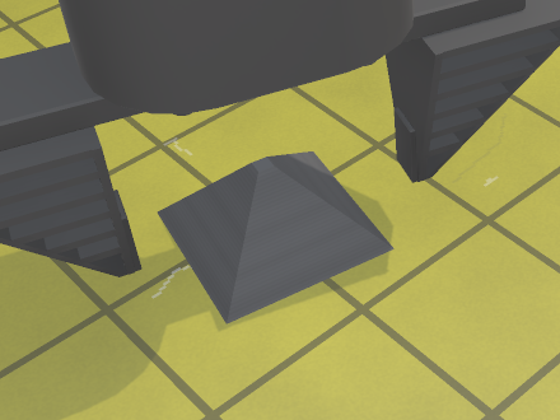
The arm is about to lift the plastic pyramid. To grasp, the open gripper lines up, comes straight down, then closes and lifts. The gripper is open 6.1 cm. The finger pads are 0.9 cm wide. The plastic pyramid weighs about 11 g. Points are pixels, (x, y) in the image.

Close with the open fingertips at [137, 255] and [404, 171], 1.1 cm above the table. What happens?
It slips out of the fingers as they lift.
